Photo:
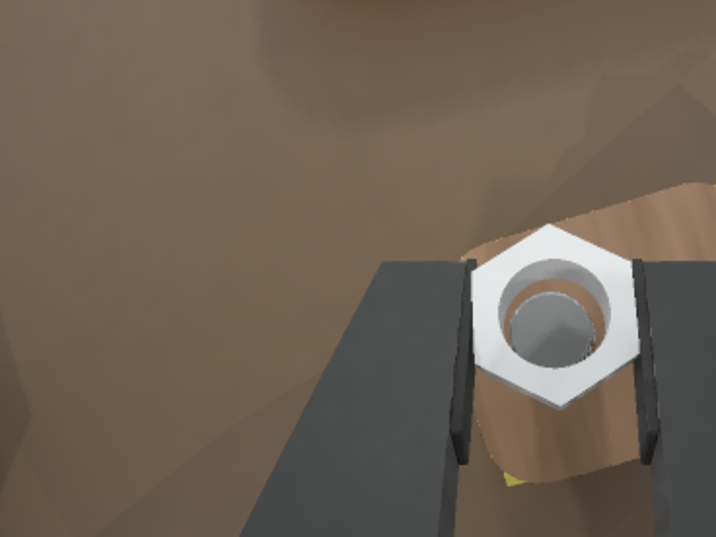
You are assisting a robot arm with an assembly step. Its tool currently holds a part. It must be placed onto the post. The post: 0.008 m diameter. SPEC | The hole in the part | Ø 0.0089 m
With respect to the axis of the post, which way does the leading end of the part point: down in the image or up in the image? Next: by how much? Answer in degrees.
Down, 8 degrees
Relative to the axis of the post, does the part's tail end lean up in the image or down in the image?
Up
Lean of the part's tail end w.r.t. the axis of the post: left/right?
Right
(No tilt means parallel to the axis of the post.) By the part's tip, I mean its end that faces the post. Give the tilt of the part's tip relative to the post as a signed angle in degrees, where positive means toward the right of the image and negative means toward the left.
-4°
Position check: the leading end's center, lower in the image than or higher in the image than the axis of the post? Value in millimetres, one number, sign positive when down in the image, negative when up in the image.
0
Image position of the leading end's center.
(554,327)
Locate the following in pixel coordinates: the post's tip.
(550,332)
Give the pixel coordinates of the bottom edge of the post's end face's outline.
(550,373)
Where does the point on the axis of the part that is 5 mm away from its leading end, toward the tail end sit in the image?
(554,317)
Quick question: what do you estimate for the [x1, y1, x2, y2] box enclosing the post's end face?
[509, 292, 591, 372]
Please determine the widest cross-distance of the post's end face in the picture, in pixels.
82 px
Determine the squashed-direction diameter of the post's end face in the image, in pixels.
80 px
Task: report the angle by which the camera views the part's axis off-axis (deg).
10 degrees
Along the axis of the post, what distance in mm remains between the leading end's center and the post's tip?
Hard to tell from nearly end-on: about 0 to 8 mm. A side view would help.
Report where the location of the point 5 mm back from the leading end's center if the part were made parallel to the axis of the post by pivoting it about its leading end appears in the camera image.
(550,325)
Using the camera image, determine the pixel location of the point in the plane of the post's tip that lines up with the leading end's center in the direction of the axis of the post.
(557,329)
